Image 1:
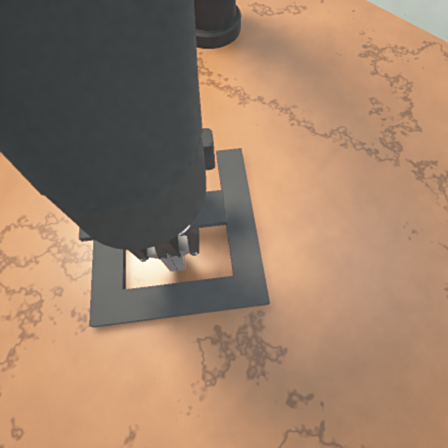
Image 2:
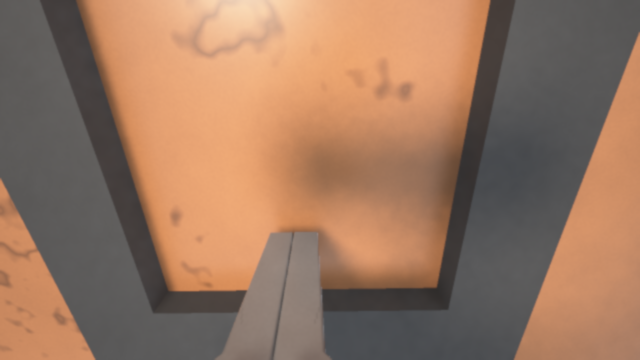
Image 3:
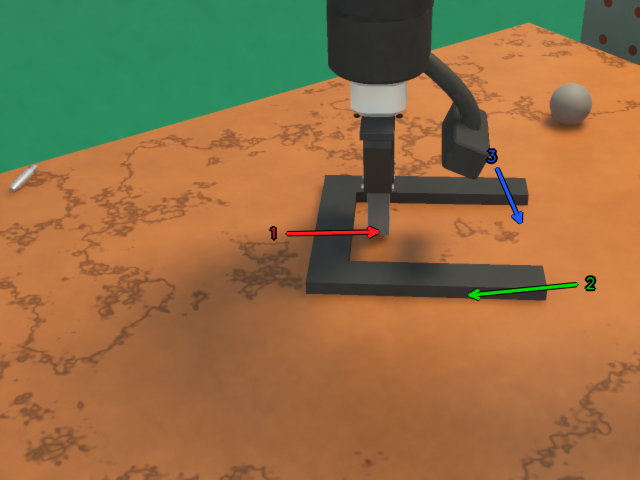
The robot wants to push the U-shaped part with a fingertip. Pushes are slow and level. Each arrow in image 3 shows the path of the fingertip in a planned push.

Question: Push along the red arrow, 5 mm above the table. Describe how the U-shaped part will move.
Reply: It slides along with almost no turn.
